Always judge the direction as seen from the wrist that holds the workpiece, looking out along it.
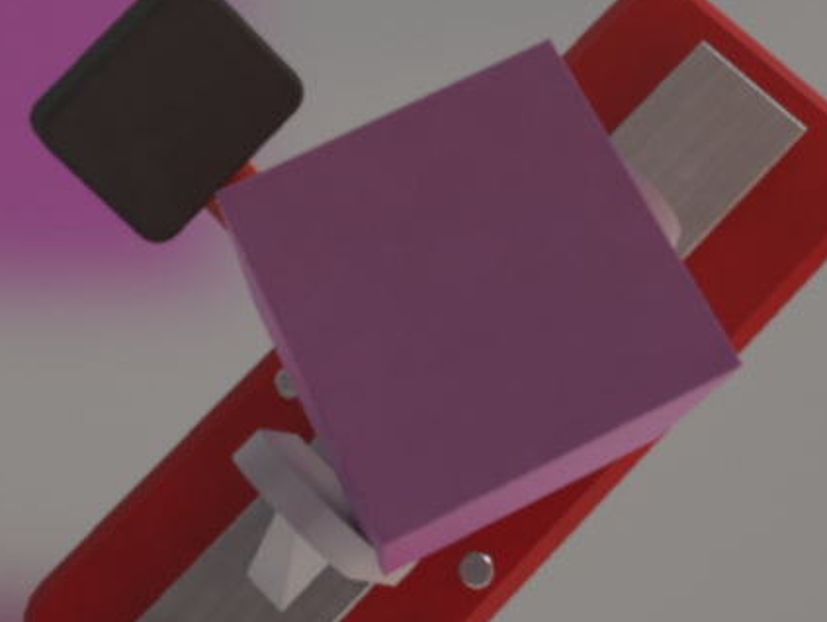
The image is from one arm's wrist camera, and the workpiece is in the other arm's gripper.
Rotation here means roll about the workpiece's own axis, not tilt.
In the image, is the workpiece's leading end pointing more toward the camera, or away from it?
toward
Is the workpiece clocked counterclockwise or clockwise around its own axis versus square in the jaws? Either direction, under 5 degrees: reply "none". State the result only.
counterclockwise
